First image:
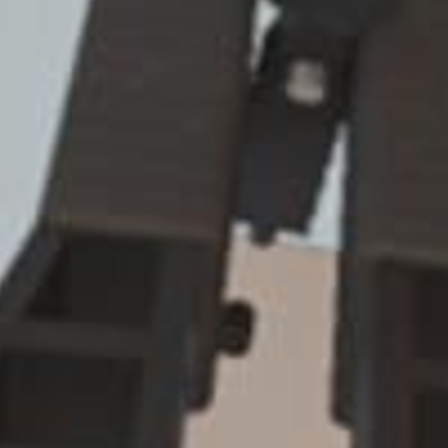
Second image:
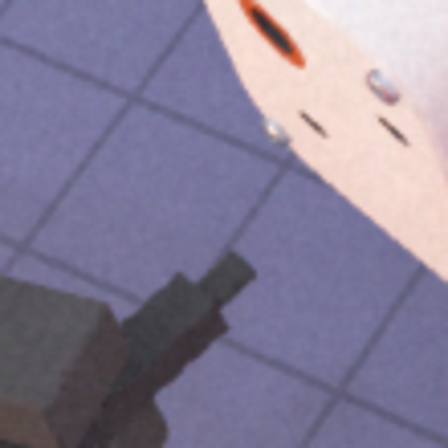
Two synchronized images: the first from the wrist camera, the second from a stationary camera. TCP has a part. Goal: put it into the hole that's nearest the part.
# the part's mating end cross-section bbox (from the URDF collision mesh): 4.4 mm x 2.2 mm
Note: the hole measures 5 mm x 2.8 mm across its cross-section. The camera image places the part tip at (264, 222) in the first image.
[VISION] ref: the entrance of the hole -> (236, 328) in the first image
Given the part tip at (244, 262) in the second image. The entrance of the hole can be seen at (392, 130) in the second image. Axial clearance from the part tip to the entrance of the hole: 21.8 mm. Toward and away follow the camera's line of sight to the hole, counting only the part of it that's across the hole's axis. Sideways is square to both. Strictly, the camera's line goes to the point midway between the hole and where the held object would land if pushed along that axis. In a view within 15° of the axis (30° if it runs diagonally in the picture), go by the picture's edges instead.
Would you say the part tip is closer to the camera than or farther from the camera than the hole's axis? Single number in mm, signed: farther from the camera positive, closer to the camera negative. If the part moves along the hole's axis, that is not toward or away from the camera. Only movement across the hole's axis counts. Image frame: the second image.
0.2
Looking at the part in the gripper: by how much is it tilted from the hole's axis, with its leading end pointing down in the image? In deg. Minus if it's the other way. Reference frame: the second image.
0
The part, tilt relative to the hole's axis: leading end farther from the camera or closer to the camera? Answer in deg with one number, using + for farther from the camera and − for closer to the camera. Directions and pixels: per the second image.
0
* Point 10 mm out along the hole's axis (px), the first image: (248, 281)
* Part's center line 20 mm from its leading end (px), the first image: (298, 95)
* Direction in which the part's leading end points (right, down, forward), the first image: [-0.15, 0.53, 0.83]
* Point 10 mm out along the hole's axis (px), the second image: (326, 191)
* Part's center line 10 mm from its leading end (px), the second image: (175, 326)
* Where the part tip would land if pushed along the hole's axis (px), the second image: (391, 129)
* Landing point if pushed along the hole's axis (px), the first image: (235, 331)
